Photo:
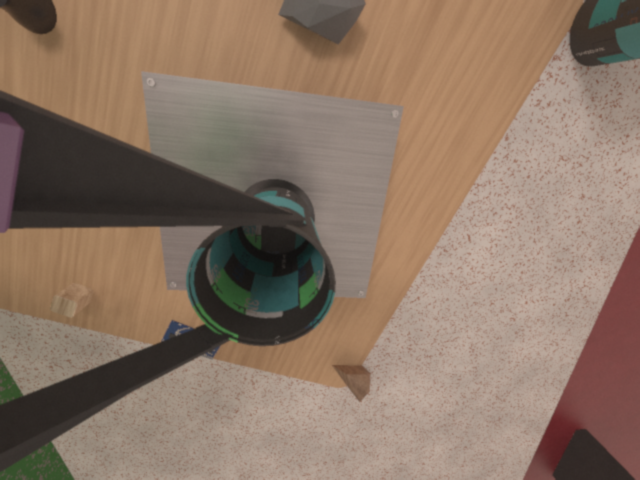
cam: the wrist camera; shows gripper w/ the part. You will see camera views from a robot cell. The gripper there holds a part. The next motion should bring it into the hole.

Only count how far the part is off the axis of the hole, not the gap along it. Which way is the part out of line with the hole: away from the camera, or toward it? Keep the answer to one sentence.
It is out of line away from the camera.

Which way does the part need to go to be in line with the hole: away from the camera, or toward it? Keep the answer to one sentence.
It needs to go toward the camera.

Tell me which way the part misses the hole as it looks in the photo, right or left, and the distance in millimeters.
Right, 1 millimeter
